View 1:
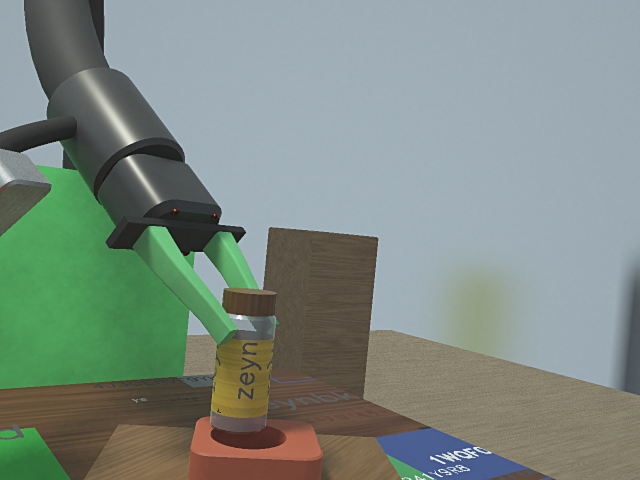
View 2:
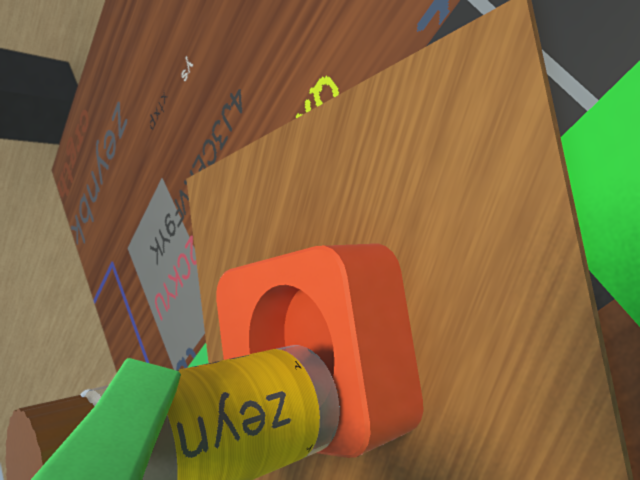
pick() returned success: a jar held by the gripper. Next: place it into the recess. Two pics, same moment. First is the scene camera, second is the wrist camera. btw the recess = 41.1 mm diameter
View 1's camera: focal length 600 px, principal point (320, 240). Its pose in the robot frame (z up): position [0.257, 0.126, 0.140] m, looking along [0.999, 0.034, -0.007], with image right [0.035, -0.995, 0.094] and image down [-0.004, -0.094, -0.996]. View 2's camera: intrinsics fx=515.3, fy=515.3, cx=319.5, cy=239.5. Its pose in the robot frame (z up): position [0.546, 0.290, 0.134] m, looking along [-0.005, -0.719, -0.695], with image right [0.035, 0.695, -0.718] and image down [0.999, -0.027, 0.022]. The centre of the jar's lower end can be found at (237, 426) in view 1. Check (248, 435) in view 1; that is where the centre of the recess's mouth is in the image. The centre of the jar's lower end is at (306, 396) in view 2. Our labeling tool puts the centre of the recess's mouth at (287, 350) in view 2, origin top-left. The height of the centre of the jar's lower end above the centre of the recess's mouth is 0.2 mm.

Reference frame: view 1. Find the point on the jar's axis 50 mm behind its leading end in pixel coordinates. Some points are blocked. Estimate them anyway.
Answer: (246, 337)
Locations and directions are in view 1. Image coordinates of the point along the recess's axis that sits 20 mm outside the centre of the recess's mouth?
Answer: (252, 398)
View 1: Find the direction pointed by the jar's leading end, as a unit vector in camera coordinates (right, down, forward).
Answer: [-0.09, 1.00, 0.01]
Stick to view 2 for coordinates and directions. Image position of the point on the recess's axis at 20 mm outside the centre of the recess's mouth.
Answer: (234, 361)
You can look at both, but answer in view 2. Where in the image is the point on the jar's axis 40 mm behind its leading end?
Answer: (187, 433)
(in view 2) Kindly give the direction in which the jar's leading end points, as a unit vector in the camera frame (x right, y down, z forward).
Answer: [0.72, -0.02, 0.70]
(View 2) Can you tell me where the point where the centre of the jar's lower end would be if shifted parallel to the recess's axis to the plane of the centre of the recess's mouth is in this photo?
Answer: (306, 396)
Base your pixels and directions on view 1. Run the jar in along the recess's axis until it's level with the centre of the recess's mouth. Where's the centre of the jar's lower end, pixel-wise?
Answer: (237, 426)
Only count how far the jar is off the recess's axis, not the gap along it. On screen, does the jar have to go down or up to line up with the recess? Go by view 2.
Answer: Up
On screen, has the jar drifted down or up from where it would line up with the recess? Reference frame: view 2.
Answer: Down
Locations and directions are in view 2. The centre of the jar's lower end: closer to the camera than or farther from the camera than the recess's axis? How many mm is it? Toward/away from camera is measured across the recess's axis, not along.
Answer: Closer, 3.7 mm
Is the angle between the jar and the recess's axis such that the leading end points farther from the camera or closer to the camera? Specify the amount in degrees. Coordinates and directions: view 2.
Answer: 0 degrees
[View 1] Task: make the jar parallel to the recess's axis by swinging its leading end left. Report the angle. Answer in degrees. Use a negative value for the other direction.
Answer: 0
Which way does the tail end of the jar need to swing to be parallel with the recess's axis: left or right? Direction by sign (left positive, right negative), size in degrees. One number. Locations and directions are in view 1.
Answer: 0
